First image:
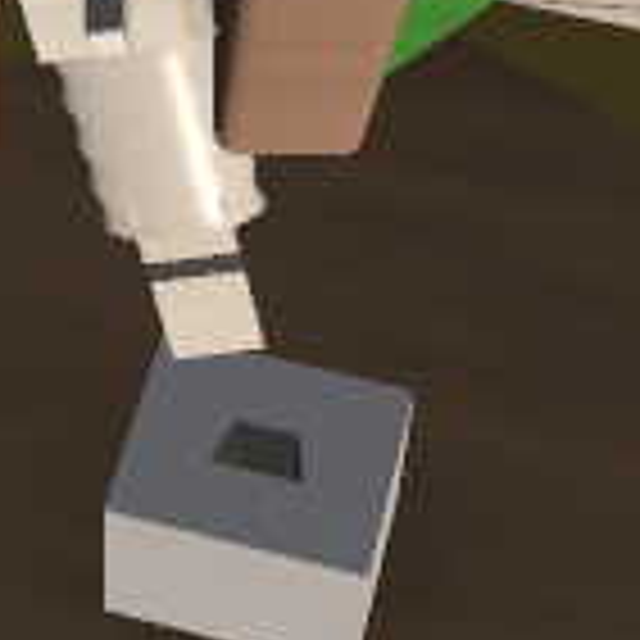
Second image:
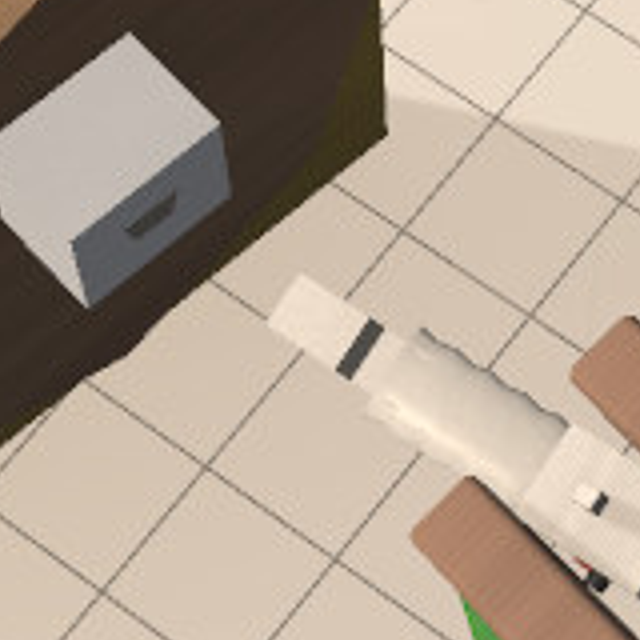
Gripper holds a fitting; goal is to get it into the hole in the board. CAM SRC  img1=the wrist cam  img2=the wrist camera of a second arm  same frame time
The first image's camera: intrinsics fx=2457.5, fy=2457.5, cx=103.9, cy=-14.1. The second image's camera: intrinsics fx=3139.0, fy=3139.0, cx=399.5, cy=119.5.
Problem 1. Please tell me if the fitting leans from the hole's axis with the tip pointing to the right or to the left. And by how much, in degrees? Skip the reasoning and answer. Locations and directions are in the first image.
right, 12°

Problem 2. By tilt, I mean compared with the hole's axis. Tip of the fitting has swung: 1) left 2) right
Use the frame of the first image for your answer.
2

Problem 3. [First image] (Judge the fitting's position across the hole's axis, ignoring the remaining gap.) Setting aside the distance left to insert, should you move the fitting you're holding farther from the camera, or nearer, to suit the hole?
Farther

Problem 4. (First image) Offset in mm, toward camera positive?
2.3 mm

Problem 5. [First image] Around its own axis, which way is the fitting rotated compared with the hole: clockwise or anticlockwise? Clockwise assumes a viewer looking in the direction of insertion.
anticlockwise

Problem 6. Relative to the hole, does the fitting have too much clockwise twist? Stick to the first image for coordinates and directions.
No.
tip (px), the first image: (218, 335)
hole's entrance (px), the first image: (262, 449)
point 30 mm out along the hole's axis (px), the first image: (286, 168)
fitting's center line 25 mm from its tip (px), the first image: (141, 65)
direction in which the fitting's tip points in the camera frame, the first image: [0.20, 0.69, 0.69]
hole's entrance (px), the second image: (153, 217)
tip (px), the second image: (286, 301)
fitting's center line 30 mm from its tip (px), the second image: (557, 479)
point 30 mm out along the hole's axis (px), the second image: (366, 438)
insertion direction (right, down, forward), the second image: [-0.67, -0.65, 0.36]
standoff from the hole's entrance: 16.1 mm
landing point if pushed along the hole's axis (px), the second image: (173, 185)
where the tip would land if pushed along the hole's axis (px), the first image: (210, 474)

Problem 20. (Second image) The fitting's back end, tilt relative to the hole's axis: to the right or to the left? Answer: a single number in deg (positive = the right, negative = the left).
+12

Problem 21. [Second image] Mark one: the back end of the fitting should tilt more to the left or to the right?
left
